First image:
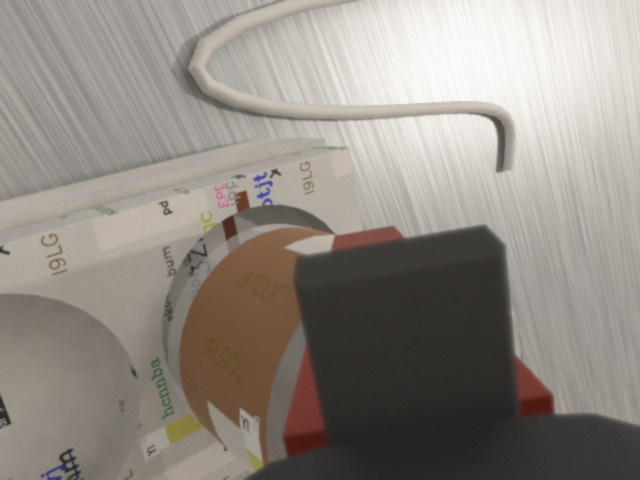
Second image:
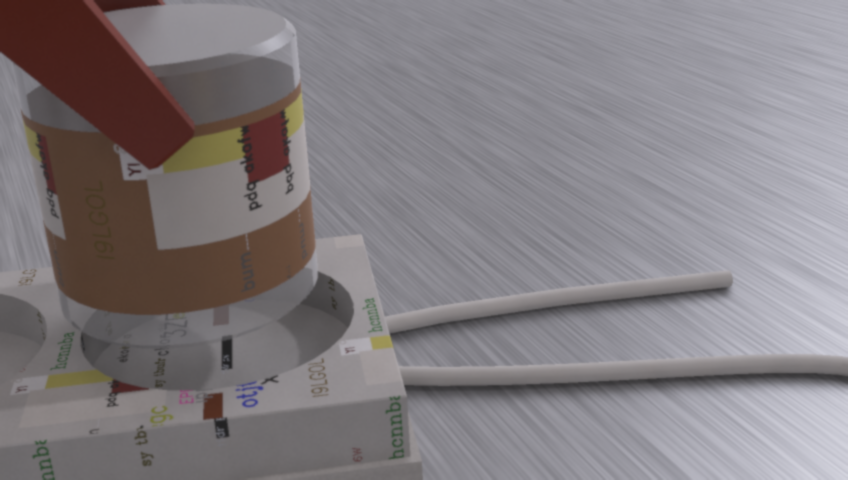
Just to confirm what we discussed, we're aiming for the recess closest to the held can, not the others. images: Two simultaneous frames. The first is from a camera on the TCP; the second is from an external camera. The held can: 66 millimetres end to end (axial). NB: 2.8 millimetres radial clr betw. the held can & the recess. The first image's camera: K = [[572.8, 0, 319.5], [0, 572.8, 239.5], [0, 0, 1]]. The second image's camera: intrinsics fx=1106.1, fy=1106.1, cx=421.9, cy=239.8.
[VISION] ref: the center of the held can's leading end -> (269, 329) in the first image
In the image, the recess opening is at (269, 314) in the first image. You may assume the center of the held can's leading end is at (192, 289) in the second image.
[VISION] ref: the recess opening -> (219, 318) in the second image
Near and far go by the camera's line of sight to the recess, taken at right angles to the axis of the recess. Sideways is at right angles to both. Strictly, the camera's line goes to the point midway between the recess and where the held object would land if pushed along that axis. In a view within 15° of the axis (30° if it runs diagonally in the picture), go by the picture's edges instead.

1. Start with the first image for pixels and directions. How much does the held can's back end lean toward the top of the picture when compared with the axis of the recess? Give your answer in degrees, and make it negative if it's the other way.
0
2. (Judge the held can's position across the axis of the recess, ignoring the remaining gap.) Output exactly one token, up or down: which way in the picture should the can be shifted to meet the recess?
up
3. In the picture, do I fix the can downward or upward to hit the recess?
Fix it upward in the picture.
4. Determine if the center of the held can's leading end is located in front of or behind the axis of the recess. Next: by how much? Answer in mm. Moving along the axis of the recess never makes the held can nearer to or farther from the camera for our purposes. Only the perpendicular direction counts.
3.9 mm in front
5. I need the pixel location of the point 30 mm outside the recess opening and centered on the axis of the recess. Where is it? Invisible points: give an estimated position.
(325, 342)
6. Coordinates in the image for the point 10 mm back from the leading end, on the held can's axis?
(287, 339)
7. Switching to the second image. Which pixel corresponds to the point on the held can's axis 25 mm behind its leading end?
(179, 198)
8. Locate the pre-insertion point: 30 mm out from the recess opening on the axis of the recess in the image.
(204, 210)
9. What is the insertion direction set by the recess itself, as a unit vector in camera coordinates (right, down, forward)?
[0.04, 0.91, 0.41]
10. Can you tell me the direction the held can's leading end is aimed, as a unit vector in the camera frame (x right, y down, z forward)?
[0.04, 0.91, 0.41]
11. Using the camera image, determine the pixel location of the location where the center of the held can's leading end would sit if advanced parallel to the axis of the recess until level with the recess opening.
(197, 321)
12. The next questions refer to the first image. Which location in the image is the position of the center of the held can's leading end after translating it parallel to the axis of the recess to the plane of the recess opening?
(254, 321)
